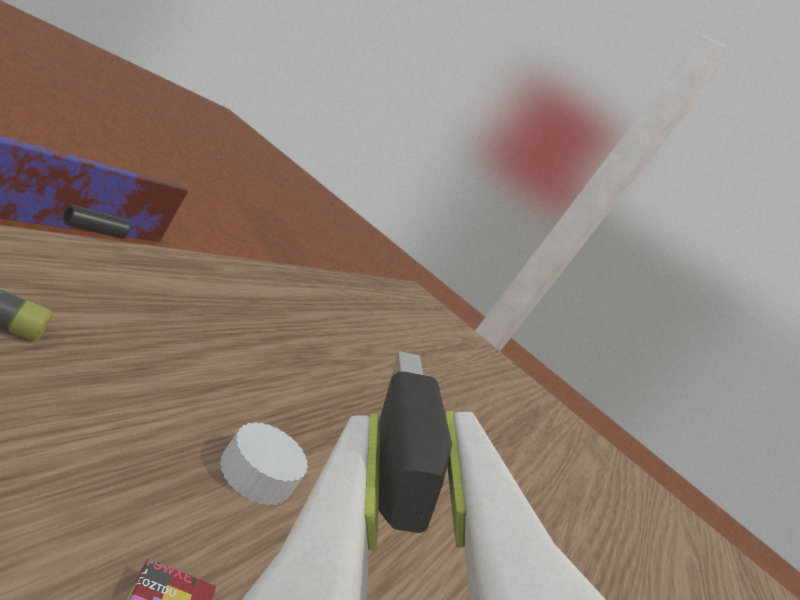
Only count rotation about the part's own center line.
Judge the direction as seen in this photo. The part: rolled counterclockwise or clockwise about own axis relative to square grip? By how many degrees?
16° clockwise
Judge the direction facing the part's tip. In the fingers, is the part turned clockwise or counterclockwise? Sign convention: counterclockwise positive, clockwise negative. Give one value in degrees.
16
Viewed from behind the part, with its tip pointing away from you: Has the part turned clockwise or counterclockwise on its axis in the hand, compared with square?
clockwise
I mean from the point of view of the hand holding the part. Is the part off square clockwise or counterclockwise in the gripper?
clockwise
